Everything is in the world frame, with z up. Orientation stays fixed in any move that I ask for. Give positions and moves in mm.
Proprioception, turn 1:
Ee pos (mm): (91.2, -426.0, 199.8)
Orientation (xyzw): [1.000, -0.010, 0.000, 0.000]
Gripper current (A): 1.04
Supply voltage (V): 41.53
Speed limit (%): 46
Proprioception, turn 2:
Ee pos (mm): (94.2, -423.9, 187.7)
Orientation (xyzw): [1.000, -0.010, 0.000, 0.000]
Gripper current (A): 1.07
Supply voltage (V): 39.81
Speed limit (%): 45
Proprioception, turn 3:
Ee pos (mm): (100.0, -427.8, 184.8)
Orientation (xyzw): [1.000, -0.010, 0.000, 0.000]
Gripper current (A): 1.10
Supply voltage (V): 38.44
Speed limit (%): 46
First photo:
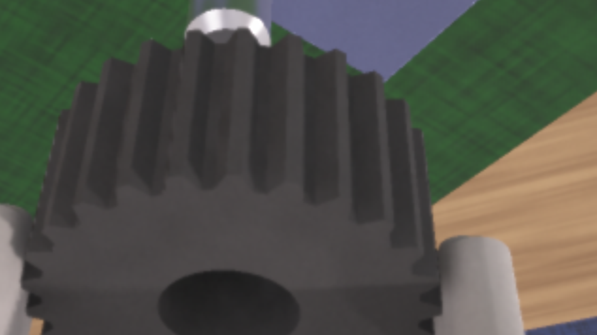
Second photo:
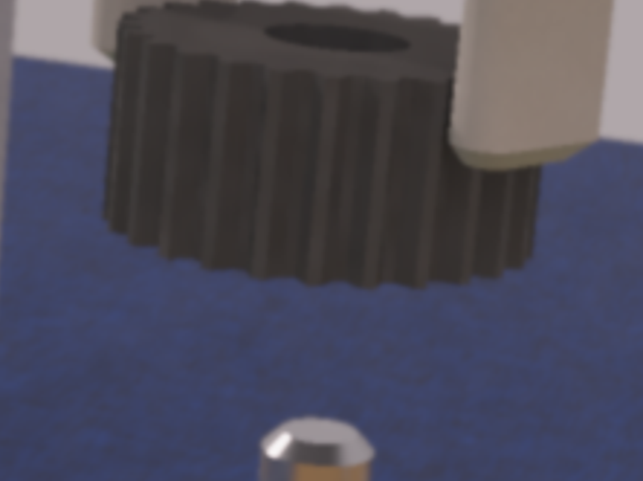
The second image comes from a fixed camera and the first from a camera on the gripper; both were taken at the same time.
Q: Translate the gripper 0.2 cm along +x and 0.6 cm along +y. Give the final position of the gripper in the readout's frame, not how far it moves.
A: (102.0, -421.8, 184.8)
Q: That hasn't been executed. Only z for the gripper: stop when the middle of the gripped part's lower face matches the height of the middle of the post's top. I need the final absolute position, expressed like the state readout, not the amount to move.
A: (100.0, -427.8, 166.0)
